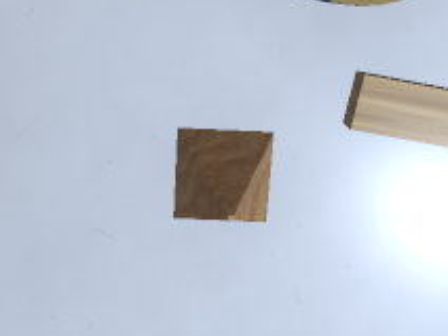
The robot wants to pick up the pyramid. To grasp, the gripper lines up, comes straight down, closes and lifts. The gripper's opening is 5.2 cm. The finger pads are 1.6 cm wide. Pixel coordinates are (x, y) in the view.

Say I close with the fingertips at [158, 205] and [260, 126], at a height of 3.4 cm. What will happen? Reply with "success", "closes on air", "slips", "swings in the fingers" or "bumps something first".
slips
